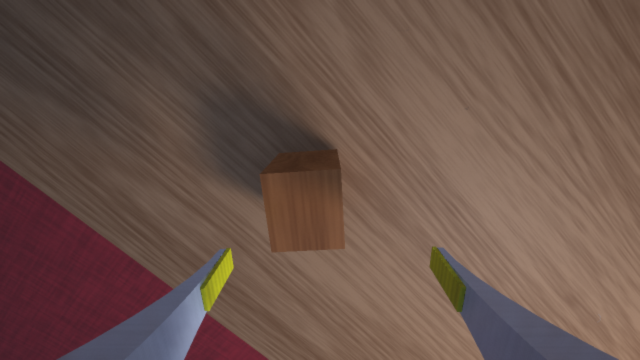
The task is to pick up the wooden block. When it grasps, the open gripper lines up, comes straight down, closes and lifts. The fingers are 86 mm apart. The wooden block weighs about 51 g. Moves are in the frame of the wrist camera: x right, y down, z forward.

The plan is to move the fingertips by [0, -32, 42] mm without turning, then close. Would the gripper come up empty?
No

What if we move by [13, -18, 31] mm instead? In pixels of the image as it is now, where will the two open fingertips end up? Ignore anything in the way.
[274, 209] and [429, 207]

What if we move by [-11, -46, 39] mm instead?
[236, 159] and [382, 157]

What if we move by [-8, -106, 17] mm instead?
[228, 39] and [398, 33]

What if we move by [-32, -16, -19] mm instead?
[126, 230] and [362, 228]
